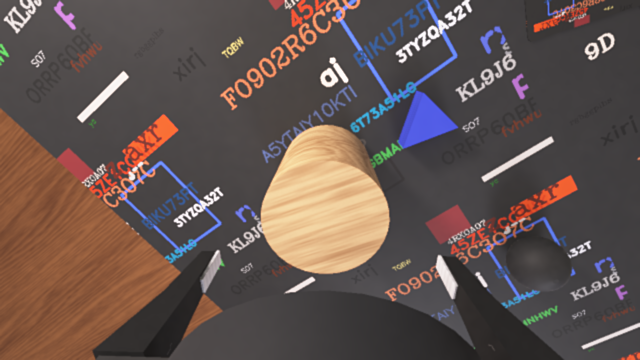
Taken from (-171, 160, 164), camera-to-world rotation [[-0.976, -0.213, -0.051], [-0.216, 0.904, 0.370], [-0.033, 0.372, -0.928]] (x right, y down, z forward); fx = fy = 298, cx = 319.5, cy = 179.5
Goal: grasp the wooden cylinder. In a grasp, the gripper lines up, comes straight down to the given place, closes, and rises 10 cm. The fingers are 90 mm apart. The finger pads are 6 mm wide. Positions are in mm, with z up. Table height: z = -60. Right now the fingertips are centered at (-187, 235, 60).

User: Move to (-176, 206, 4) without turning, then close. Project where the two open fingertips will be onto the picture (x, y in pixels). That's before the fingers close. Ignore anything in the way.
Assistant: (240, 148) and (403, 150)

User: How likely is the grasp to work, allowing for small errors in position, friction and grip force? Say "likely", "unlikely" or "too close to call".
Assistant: unlikely

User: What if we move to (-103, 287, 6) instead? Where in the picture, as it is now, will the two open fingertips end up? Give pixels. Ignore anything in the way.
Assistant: (111, 244) and (251, 247)

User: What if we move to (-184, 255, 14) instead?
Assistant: (239, 234) and (393, 238)
